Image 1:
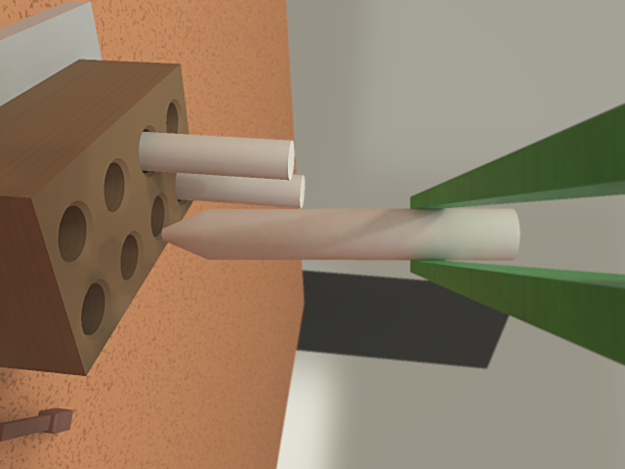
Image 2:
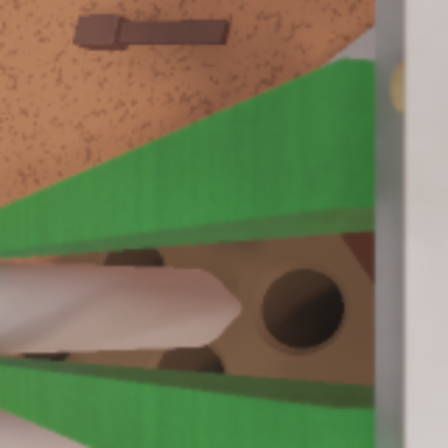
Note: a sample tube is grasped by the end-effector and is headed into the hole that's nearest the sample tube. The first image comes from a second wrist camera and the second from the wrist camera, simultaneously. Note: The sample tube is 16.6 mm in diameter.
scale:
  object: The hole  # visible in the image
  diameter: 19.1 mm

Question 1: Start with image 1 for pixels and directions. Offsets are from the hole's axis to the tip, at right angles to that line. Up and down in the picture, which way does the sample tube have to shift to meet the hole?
Down

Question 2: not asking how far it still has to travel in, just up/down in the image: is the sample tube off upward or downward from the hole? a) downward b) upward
b

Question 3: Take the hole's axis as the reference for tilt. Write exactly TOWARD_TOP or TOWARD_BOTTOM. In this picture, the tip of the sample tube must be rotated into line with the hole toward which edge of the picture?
TOWARD_TOP

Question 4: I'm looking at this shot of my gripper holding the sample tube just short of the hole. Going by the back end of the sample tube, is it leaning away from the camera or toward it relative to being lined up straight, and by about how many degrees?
Away from the camera, 3°

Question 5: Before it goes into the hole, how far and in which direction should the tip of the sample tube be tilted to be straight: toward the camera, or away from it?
3° away from the camera
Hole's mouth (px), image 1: (77, 234)
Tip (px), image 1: (163, 234)
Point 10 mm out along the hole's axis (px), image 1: (105, 236)
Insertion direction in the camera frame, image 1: [-0.99, -0.08, 0.10]
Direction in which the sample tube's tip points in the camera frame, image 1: [-1.00, 0.00, 0.05]
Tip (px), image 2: (232, 308)
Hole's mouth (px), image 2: (298, 308)
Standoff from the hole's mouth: 30 mm
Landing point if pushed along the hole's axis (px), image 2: (297, 317)
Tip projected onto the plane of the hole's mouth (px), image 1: (77, 227)

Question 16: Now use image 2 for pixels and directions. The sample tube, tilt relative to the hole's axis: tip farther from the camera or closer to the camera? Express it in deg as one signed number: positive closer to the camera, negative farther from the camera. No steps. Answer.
2

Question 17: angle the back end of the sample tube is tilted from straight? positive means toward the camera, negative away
-2°

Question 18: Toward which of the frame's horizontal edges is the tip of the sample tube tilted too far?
Toward the top edge

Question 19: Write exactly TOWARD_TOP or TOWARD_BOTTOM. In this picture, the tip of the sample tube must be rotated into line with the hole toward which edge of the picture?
TOWARD_BOTTOM
